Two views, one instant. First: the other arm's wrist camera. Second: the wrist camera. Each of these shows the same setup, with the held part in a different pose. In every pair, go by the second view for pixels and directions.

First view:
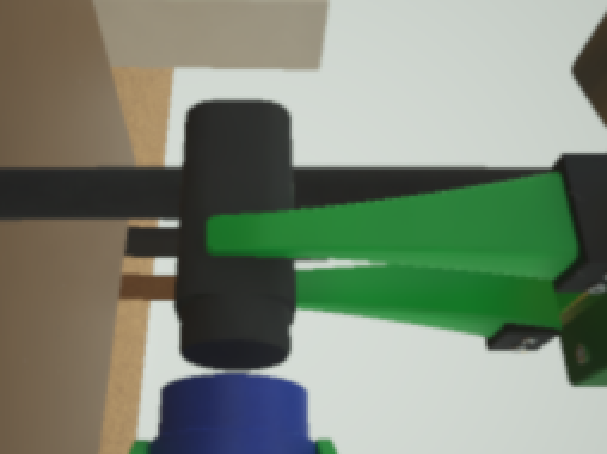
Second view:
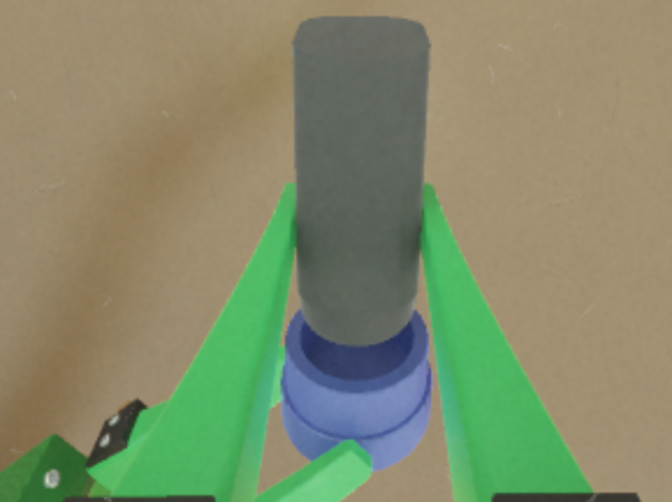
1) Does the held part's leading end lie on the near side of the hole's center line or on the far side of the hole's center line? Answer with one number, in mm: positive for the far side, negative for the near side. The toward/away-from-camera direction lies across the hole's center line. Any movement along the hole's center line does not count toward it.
0.0

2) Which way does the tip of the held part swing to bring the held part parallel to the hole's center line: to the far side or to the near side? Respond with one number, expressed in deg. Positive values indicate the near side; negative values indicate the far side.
0.0

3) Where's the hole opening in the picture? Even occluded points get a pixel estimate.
(357, 333)

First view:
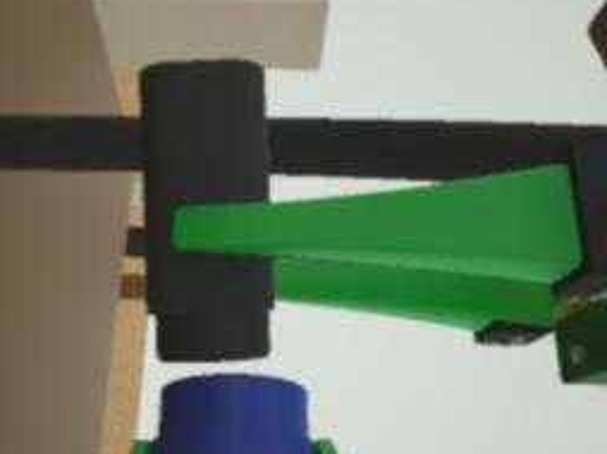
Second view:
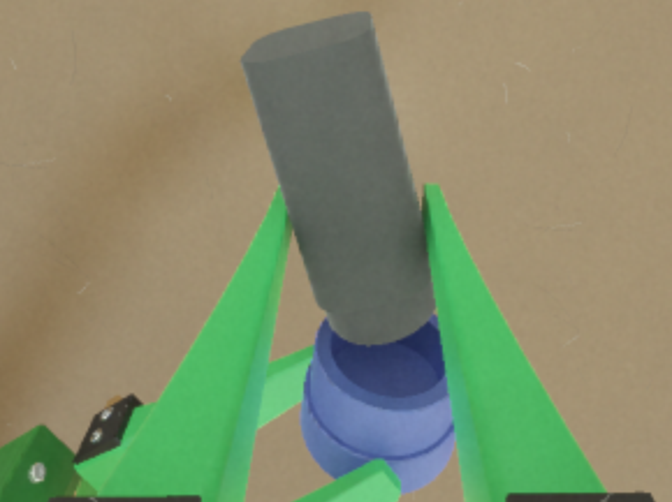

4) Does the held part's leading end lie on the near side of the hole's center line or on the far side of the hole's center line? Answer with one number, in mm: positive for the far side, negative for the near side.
5.1

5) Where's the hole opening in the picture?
(389, 346)
